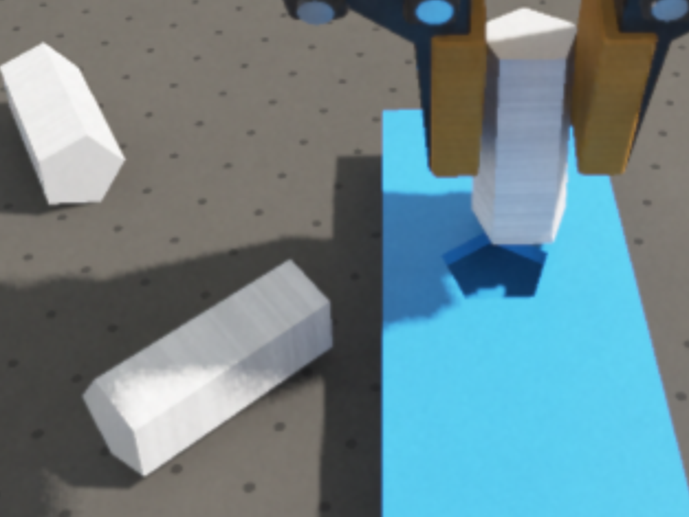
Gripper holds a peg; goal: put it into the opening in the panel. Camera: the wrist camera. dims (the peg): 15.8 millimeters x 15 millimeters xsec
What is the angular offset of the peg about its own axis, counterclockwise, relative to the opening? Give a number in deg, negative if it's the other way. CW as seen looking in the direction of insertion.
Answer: -0.8
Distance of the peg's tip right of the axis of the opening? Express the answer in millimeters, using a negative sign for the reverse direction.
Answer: 3.5
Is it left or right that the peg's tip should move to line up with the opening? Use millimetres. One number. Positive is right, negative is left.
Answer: -3.5
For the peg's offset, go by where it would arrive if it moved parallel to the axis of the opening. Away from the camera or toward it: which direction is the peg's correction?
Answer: Toward the camera.
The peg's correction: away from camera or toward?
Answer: Toward the camera.
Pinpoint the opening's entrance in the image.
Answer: [496, 265]
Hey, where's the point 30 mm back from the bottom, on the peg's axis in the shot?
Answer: [527, 68]
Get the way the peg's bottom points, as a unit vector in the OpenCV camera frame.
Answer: [0.00, 0.83, 0.56]
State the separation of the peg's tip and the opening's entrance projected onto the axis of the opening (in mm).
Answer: 2.3 mm
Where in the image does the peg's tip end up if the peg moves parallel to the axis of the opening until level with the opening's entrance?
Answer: [518, 228]
